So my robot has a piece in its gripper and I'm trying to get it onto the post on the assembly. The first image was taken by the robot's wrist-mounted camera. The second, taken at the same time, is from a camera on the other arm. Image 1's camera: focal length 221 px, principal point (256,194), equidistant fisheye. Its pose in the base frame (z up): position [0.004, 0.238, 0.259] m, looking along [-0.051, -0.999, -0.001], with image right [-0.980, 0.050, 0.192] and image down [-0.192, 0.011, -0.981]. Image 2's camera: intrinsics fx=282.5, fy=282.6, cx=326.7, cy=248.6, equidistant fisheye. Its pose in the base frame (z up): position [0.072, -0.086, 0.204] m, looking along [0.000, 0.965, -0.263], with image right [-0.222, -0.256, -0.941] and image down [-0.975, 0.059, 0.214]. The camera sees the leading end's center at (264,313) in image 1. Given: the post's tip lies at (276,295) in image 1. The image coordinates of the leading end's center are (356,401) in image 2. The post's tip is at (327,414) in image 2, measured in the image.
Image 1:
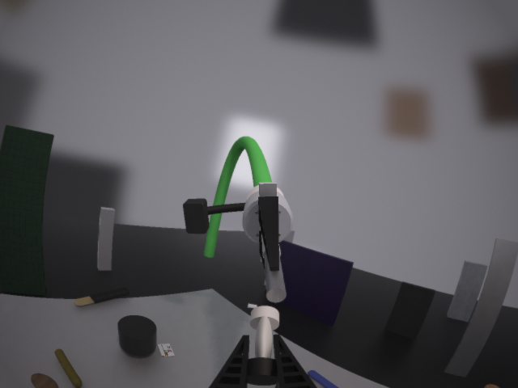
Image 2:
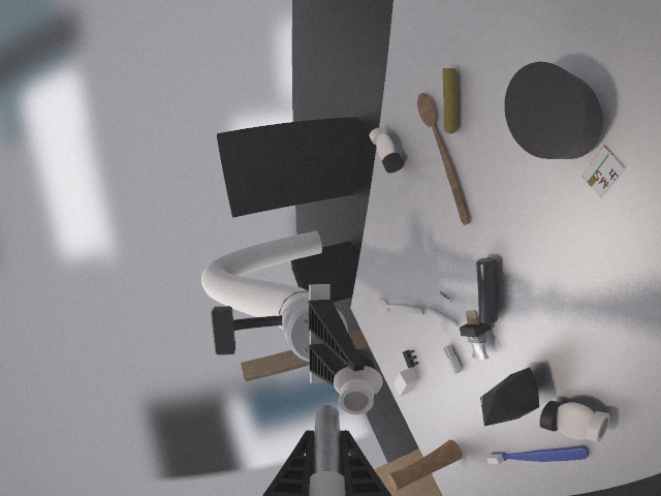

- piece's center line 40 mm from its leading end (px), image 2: (358,373)
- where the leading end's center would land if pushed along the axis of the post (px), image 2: (356,403)
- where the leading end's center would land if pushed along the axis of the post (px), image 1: (264,312)
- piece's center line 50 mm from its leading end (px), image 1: (262,368)
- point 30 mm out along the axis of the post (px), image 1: (279,323)

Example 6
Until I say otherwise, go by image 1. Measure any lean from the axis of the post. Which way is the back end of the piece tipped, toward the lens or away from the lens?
Away from the lens

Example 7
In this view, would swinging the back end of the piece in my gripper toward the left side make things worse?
Yes
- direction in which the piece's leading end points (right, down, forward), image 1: [0.06, -0.40, 0.91]
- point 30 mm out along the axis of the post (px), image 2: (327,393)

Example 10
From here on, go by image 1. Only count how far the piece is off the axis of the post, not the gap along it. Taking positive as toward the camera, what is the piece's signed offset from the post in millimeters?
-18.4 mm

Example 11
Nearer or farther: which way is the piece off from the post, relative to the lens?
Farther

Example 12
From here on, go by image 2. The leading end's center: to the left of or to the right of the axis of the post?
right

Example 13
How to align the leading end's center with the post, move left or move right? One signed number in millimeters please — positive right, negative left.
-19.7
